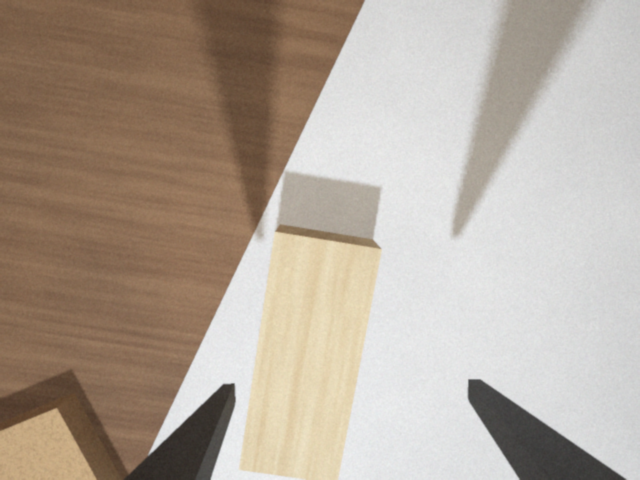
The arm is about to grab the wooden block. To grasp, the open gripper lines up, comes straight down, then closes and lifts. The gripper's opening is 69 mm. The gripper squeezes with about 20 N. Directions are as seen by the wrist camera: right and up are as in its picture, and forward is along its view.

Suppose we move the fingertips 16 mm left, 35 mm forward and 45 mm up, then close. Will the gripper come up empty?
No
